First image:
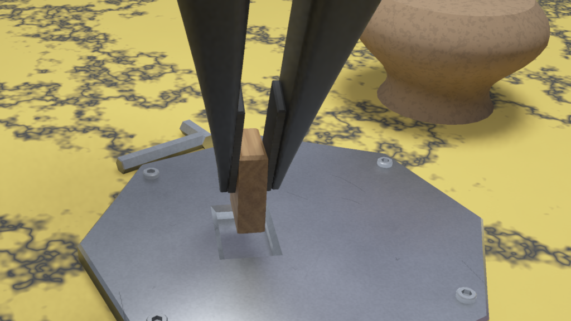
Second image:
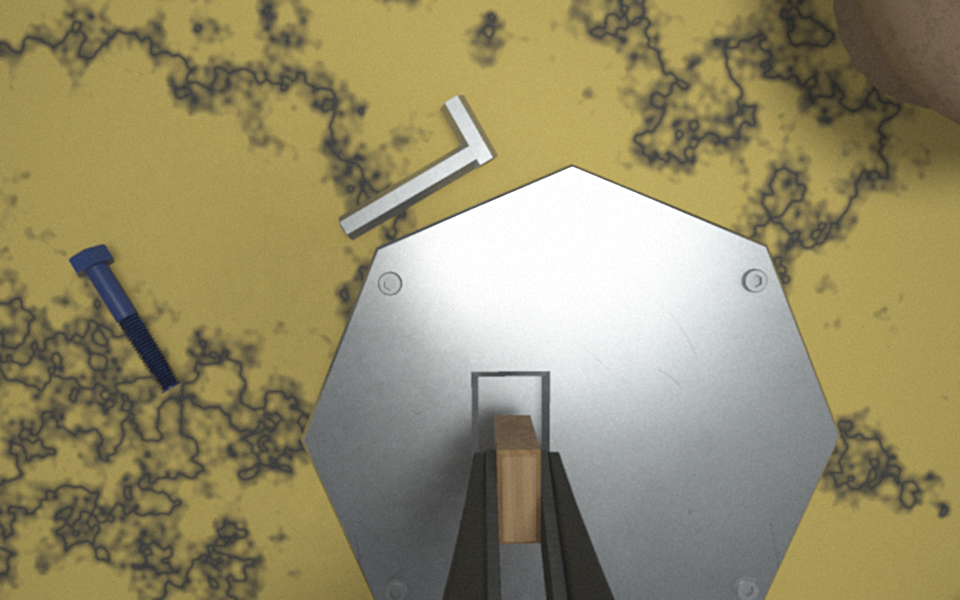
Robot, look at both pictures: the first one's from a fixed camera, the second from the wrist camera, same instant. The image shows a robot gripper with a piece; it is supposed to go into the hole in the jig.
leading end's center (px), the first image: (246, 217)
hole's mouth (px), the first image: (244, 229)
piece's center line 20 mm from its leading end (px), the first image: (248, 156)
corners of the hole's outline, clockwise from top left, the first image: (216, 208), (262, 205), (276, 252), (224, 255)
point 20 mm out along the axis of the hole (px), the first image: (246, 170)
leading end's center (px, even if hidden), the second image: (512, 453)
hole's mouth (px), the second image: (510, 430)
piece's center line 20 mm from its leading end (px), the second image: (517, 489)
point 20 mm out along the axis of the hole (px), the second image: (515, 461)
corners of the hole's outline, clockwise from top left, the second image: (478, 378), (543, 377), (543, 482), (479, 483)
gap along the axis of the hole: 6.2 mm
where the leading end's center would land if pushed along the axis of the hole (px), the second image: (510, 444)
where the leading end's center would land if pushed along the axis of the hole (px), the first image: (246, 235)
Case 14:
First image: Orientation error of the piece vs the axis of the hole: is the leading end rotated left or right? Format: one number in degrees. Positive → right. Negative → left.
0
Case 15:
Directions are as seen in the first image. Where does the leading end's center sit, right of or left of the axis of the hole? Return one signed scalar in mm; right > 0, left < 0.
0.5
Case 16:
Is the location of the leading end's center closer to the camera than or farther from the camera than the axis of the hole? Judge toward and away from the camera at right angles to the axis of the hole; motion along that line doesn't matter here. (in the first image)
closer
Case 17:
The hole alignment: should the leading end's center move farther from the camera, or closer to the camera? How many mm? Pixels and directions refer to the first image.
farther, 3.0 mm
